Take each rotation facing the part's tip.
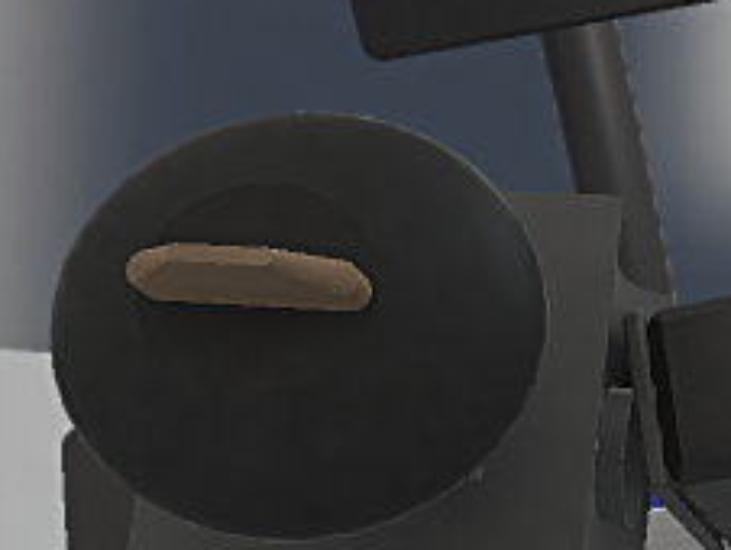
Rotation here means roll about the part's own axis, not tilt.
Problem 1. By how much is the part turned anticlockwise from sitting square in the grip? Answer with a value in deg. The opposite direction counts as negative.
-14
